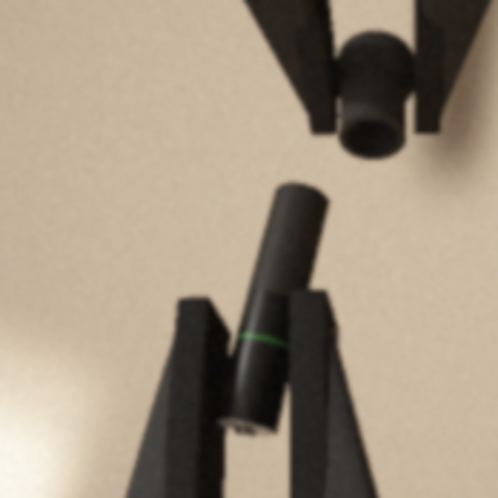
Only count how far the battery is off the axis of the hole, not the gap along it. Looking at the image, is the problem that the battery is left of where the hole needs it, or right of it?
It's left of it.
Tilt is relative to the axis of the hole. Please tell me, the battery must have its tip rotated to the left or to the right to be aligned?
To the left.
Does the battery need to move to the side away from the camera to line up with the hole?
Yes
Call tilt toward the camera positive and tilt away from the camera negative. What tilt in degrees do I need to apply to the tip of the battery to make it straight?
-8°
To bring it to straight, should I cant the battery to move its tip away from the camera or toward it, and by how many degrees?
Tip away from the camera, 8°
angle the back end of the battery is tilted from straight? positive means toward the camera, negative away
-8°
